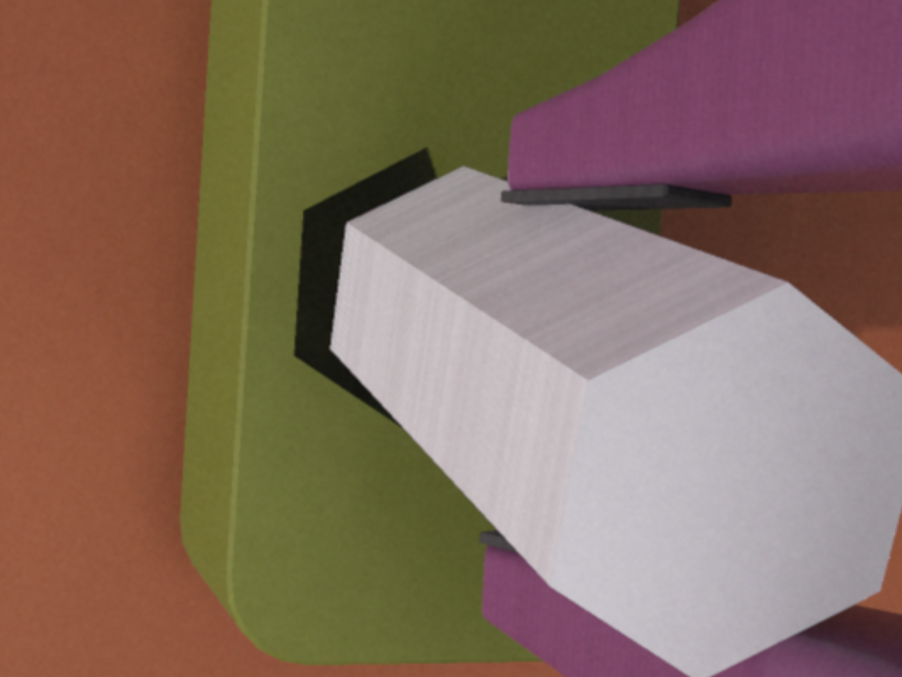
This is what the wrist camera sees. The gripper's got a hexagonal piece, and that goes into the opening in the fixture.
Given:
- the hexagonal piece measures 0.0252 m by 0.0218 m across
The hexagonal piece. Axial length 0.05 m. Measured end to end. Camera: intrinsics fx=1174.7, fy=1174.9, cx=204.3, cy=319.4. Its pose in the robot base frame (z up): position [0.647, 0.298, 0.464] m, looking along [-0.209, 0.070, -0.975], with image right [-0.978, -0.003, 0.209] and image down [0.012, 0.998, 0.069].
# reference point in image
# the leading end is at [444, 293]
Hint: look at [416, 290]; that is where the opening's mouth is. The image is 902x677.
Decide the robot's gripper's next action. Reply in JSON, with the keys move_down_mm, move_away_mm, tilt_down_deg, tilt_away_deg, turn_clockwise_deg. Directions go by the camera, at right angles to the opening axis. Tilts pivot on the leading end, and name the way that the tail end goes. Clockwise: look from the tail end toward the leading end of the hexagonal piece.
{"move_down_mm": 0.0, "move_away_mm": -1.1, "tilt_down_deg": -11, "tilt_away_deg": 2, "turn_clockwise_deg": 0}

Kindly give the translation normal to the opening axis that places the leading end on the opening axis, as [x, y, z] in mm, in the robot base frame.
[1.1, -0.1, 0.0]

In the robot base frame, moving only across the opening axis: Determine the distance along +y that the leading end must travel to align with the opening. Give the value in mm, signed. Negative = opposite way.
-0.1

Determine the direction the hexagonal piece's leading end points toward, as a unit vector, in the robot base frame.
[-0.05, -0.19, -0.98]

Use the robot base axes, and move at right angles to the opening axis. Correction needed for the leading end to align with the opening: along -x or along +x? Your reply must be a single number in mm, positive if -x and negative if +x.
-1.1

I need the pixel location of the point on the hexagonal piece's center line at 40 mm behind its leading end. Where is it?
[655, 433]

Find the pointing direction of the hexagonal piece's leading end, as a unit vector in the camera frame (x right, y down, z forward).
[-0.16, -0.26, 0.95]

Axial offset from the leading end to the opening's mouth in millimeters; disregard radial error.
4.4 mm

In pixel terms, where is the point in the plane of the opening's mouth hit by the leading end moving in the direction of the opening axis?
[427, 291]

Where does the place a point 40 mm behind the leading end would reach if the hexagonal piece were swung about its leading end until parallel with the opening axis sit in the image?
[693, 321]

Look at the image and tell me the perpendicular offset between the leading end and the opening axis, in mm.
1.1 mm
